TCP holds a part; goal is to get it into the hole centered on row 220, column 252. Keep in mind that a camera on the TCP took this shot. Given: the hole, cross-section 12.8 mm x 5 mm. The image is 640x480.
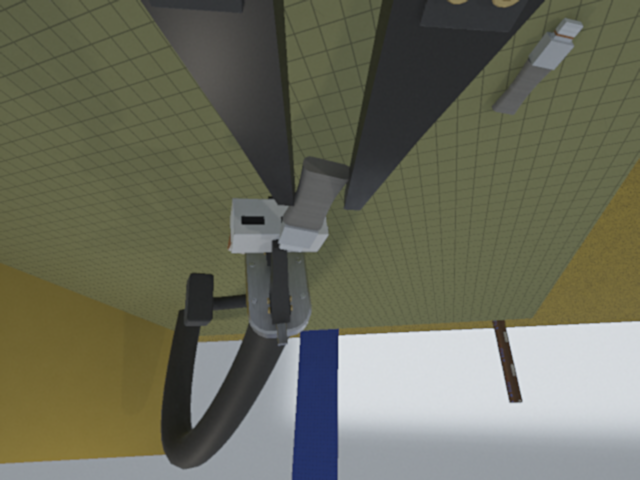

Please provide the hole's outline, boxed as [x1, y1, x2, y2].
[241, 216, 264, 224]
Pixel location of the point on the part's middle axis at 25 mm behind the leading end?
(301, 224)
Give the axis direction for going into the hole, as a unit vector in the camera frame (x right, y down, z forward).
[-0.27, 0.42, 0.87]
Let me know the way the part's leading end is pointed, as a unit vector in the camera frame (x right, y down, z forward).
[-0.28, 0.46, 0.85]
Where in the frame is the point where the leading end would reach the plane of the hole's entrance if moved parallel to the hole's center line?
(289, 249)
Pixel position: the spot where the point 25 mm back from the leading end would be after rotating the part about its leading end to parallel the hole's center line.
(300, 226)
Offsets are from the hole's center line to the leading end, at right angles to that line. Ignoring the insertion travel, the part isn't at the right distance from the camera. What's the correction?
Move it farther from the camera.
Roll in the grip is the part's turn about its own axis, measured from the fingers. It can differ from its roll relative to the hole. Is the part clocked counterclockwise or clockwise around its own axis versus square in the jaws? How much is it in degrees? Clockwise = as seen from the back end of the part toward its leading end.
0°
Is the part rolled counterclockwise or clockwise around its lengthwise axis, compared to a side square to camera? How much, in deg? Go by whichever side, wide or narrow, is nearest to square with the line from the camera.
17° counterclockwise
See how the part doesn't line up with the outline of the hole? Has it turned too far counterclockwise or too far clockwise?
clockwise
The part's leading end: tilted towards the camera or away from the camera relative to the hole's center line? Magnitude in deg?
3° towards
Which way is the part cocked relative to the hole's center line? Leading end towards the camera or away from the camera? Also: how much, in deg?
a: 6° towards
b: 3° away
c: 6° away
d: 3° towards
d
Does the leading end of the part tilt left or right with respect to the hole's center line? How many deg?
0°
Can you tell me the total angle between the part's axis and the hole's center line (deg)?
3
